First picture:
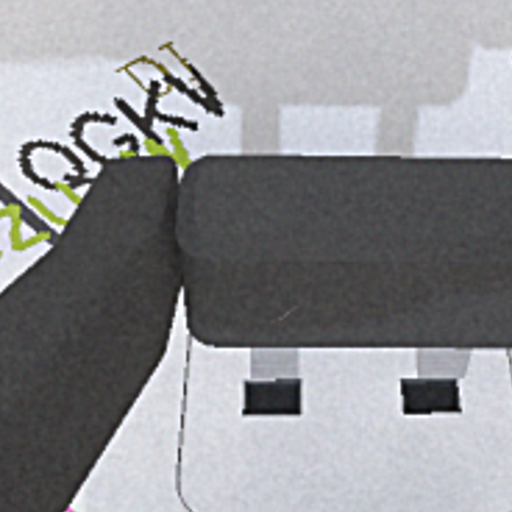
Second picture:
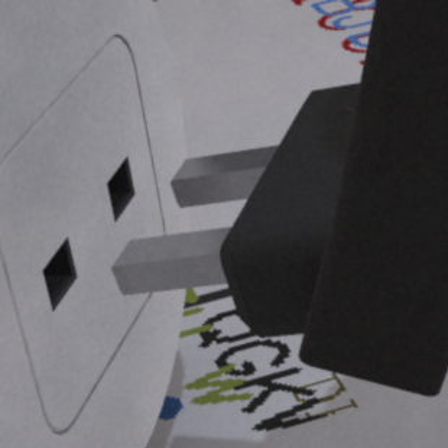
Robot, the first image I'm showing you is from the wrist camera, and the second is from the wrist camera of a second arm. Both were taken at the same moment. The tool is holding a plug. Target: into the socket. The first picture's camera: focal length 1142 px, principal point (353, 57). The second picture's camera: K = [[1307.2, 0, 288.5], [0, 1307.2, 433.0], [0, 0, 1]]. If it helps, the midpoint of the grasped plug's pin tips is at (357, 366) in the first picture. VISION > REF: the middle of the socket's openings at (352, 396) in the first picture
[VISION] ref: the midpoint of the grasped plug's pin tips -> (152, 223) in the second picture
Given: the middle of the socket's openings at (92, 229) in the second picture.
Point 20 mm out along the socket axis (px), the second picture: (241, 234)
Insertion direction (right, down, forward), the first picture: [-0.05, 0.78, 0.62]
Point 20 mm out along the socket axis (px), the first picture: (358, 303)
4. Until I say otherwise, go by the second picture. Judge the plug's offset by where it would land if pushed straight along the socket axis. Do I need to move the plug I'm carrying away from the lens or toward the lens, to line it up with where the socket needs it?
I need to move it away from the lens.
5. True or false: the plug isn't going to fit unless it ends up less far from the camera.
False
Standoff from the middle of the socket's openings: 0.9 cm
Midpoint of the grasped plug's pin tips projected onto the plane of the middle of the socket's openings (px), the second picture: (89, 221)
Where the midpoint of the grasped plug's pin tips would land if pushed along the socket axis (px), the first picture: (354, 404)
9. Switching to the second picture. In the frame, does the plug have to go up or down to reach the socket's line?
It has to go down in the frame.
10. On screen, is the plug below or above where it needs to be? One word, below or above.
above
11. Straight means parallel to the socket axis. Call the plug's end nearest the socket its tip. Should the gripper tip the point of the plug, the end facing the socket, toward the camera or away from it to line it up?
Toward the camera
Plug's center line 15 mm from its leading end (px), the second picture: (263, 208)
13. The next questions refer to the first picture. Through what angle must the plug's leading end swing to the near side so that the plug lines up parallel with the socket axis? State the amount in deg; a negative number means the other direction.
9.6
